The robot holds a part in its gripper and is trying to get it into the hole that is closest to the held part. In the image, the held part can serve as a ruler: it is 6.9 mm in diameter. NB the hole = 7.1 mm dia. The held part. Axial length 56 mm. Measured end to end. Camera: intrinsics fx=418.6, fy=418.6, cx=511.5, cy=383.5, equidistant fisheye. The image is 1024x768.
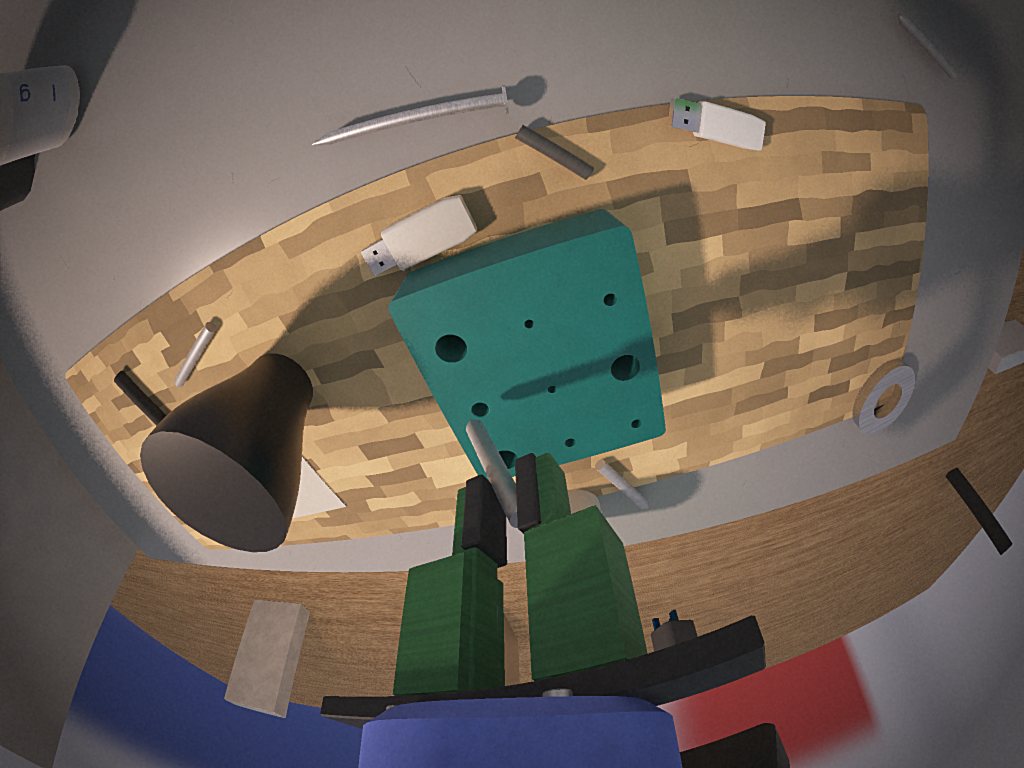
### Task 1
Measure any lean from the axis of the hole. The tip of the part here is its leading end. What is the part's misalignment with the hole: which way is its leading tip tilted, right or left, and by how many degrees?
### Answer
Left, 16 degrees

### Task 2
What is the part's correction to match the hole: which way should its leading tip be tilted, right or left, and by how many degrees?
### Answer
Right, 16 degrees

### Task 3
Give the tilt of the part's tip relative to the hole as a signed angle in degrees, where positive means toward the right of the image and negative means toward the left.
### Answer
-16°

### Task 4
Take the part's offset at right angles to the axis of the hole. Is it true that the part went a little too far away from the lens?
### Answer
No

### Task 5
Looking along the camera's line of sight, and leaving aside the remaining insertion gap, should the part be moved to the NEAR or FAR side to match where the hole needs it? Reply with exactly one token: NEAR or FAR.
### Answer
FAR

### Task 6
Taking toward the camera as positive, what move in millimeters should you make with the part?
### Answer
-2.2 mm

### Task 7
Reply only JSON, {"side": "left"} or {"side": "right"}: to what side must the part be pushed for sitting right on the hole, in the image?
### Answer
{"side": "right"}

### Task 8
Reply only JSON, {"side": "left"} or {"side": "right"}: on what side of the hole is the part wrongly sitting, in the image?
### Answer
{"side": "left"}

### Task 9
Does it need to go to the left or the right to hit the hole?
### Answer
right

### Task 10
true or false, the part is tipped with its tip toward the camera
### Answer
false

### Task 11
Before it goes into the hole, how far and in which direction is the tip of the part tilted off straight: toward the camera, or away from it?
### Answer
11° away from the camera
